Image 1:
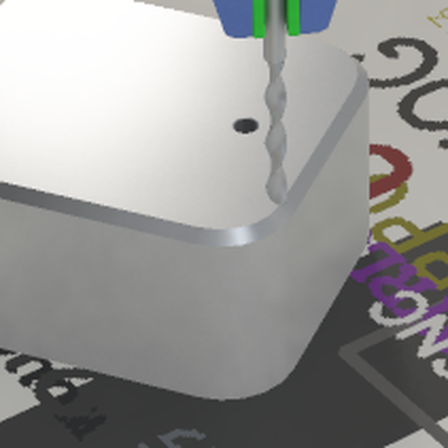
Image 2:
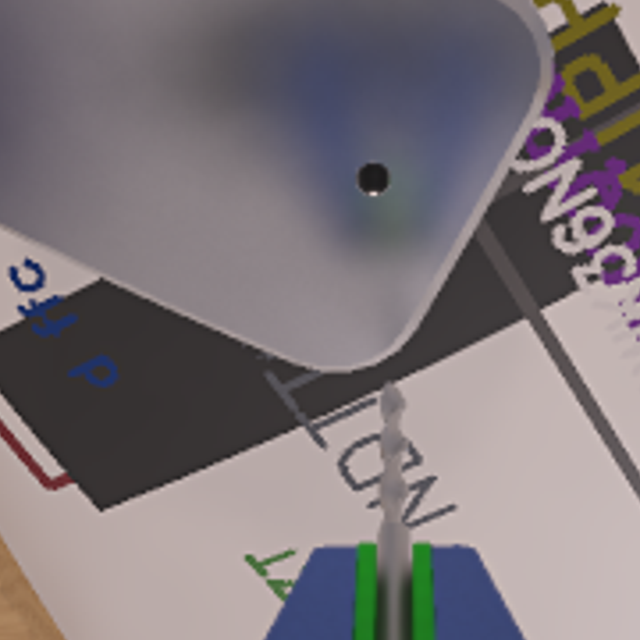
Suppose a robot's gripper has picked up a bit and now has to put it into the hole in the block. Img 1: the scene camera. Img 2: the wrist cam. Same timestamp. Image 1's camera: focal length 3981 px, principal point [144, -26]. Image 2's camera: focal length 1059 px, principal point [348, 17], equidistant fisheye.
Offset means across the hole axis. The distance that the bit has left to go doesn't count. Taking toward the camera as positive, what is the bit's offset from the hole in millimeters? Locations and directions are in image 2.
-27 mm

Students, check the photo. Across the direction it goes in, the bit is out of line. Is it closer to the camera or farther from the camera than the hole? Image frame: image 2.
Farther

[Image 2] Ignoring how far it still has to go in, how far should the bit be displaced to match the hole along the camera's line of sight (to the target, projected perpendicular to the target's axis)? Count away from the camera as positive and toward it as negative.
-27 mm

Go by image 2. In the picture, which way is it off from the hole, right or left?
right

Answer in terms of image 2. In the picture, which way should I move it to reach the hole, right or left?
left

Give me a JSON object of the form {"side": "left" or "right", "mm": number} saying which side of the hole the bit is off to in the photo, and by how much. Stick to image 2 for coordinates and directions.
{"side": "right", "mm": 3}
